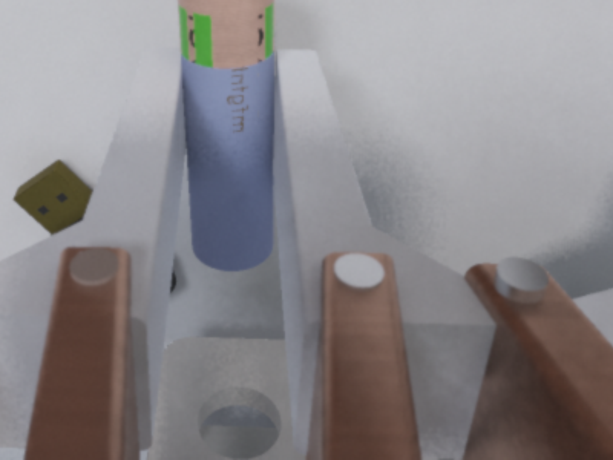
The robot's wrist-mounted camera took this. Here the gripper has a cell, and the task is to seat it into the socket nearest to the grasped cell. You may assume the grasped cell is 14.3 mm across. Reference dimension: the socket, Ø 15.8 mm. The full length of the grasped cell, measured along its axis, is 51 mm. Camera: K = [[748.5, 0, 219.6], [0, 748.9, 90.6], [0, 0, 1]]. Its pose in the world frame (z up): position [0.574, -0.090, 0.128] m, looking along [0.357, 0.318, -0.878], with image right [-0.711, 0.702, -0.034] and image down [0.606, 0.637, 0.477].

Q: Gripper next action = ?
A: Swing the cell's rear end 2 degrees right, pivoting on its leading end. Move the cell 2.1 mm right and 8.1 mm toward the camera. Then guide it straight in.
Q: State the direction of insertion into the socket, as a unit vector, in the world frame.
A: [0.71, 0.70, 0.00]
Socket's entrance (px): (239, 421)
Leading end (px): (232, 245)
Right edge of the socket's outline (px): (281, 423)
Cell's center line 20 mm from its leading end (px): (230, 149)
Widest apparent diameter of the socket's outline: 84 px
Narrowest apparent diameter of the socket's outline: 72 px
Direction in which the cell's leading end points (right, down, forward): [0.03, 0.88, 0.47]
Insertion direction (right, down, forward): [-0.01, 0.88, 0.48]
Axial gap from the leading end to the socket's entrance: 35.7 mm
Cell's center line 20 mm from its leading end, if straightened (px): (234, 149)
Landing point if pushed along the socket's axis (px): (229, 385)
